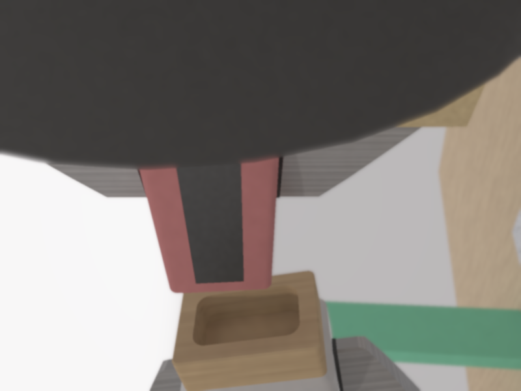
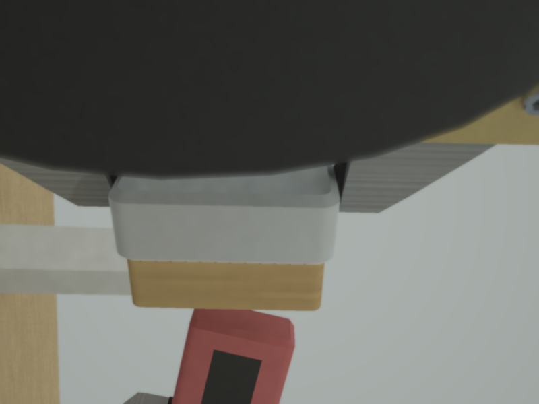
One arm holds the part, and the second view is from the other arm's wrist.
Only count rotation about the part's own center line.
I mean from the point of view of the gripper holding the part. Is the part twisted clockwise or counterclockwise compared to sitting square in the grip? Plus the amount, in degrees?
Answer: 3 degrees counterclockwise
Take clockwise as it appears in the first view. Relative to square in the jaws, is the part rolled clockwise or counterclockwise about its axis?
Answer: Counterclockwise
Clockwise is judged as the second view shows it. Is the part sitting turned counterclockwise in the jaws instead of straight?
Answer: No
